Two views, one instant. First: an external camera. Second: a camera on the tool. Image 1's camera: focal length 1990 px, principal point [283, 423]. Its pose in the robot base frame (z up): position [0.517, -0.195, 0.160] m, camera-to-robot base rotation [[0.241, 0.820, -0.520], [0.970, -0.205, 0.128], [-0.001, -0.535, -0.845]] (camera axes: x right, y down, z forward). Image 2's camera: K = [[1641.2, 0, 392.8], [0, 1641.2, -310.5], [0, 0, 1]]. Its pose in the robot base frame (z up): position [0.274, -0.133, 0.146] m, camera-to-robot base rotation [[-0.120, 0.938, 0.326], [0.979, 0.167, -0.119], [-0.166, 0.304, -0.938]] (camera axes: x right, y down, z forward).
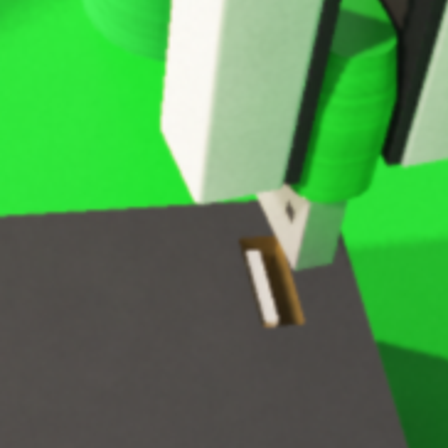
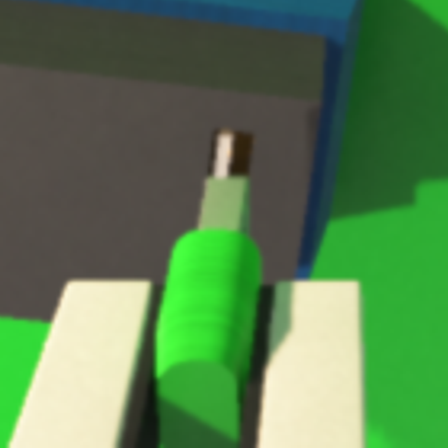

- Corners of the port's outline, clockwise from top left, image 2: [213, 128], [254, 133], [242, 220], [202, 216]
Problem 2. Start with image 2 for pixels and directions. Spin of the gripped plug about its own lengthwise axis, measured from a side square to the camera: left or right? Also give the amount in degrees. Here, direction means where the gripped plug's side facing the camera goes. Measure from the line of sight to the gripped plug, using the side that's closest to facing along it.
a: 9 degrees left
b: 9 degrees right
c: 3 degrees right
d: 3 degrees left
a
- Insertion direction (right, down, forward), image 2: [-0.01, -0.33, 0.94]
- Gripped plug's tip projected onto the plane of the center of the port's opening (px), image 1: [278, 277]
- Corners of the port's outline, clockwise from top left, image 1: [237, 238], [280, 235], [305, 324], [262, 327]
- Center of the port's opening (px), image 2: [228, 175]
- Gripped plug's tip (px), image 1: [292, 225]
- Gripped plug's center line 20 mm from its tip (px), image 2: [210, 342]
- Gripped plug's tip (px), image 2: [229, 222]
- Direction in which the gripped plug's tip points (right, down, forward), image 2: [0.00, -0.30, 0.95]
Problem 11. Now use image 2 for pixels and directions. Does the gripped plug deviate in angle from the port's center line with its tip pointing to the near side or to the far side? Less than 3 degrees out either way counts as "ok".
ok
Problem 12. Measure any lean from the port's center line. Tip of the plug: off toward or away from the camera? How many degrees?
Away, 2°
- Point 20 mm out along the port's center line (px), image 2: [212, 290]
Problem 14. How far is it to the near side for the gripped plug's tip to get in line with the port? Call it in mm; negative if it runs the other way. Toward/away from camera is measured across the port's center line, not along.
0
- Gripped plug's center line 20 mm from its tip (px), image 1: [324, 89]
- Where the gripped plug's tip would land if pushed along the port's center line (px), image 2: [235, 174]
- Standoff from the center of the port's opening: 9 mm
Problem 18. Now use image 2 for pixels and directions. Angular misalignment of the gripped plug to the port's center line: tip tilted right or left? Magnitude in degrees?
1 degree right
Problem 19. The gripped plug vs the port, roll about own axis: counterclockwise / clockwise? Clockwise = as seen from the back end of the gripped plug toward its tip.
Counterclockwise
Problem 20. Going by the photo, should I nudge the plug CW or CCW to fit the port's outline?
Nudge it 8° CW.
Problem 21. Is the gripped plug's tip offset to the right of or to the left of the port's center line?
Right
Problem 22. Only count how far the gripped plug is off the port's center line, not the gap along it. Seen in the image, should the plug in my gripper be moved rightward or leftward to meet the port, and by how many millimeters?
Leftward, 1 mm
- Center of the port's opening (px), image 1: [271, 280]
